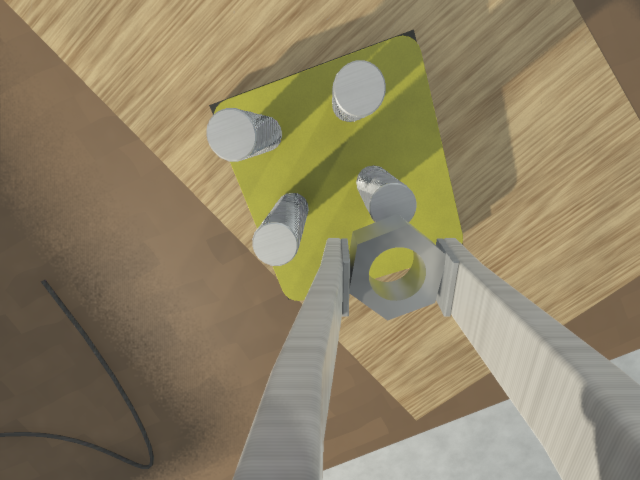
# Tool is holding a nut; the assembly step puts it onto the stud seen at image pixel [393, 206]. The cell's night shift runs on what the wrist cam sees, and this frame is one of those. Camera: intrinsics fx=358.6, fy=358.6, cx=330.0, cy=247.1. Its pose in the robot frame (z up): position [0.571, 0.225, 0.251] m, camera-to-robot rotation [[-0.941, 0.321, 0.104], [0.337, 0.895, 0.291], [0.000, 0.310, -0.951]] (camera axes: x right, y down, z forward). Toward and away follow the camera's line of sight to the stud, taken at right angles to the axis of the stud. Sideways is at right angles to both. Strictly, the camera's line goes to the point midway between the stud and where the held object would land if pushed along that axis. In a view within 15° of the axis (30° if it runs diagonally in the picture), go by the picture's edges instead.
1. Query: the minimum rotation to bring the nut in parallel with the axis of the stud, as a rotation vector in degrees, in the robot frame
[1, 2, 0]

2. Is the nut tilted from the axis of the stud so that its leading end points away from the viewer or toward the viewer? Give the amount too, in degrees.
Toward, 1 deg

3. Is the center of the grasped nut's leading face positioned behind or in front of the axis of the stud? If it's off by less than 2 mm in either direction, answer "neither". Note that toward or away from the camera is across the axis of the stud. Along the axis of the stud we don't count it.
Behind

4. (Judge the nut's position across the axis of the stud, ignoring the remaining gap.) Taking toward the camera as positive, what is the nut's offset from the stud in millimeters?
-15.1 mm

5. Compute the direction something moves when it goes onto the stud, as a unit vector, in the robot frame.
[0.00, 0.00, -1.00]

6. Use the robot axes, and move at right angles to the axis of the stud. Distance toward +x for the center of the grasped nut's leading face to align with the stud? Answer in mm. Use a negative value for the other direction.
-8.6

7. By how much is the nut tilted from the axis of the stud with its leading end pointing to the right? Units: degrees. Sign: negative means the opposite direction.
-2

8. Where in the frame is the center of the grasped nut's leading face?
(388, 258)

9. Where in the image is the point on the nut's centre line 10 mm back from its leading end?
(393, 267)

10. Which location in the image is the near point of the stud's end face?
(382, 187)

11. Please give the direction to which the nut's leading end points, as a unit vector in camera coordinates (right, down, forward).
[-0.04, -0.31, 0.95]

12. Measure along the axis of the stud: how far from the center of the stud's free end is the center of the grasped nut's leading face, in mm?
8.2 mm

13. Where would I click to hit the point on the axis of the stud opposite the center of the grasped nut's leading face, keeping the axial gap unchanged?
(396, 211)

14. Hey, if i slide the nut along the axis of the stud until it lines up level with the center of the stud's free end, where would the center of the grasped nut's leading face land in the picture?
(385, 251)
